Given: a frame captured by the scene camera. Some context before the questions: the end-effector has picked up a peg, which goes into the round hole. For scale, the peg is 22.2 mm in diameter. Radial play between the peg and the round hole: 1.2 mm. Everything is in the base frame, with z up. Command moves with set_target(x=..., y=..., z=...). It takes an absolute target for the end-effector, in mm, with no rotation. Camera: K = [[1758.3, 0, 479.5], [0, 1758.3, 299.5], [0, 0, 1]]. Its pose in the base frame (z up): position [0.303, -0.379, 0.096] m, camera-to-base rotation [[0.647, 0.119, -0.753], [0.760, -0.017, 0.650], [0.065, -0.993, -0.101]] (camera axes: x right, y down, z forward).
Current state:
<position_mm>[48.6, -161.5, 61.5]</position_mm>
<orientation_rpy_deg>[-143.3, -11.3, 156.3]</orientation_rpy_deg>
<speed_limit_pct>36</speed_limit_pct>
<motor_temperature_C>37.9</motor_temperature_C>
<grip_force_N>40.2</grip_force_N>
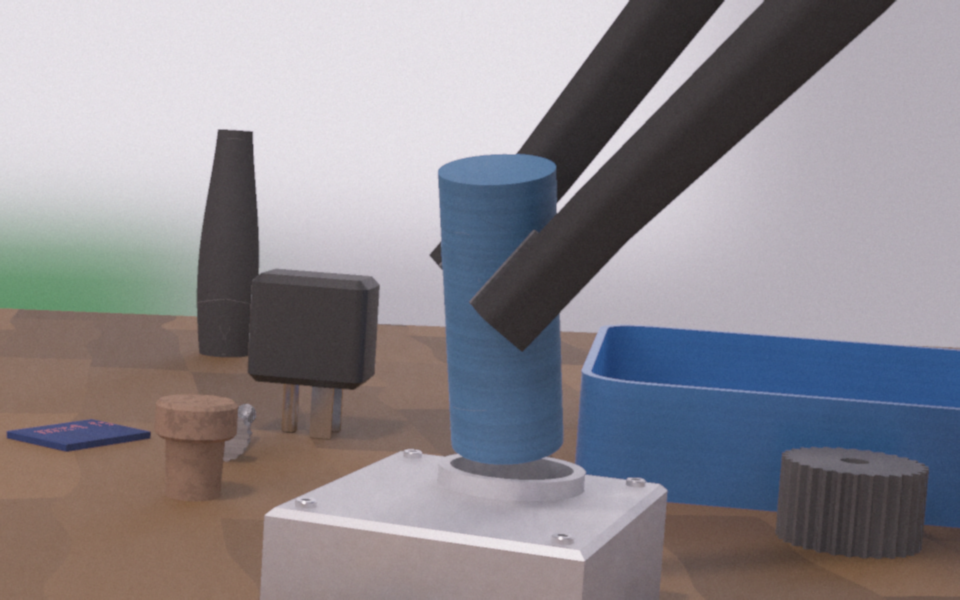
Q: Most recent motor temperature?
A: 37.9 C
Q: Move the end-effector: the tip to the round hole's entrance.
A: set_target(x=49.1, y=-160.4, z=56.3)
